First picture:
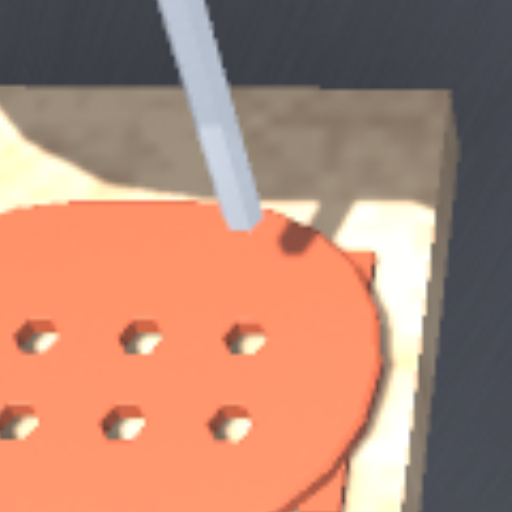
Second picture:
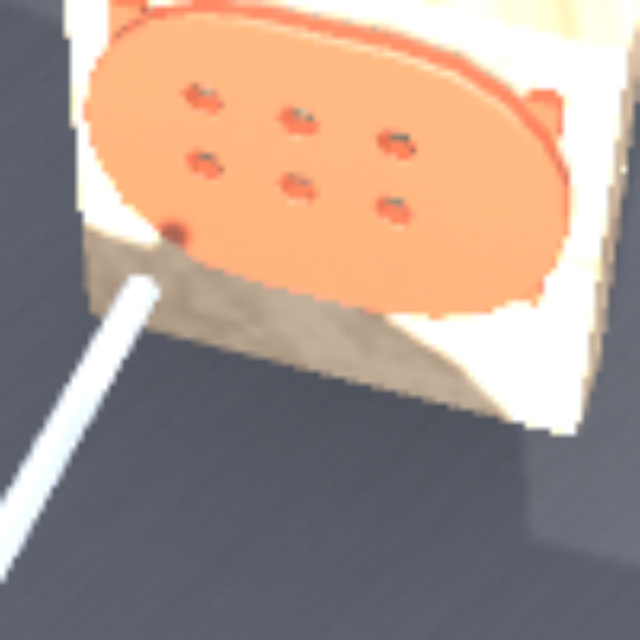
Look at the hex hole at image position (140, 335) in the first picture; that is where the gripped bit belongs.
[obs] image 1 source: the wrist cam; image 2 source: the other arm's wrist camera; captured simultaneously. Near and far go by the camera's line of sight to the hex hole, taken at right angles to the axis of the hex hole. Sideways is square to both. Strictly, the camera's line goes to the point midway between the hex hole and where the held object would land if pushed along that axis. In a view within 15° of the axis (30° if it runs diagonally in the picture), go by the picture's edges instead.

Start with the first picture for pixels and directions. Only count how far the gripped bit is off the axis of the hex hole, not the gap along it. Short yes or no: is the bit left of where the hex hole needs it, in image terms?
No
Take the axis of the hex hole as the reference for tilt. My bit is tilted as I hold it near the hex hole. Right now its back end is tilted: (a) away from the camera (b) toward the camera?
b
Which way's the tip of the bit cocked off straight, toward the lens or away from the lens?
Away
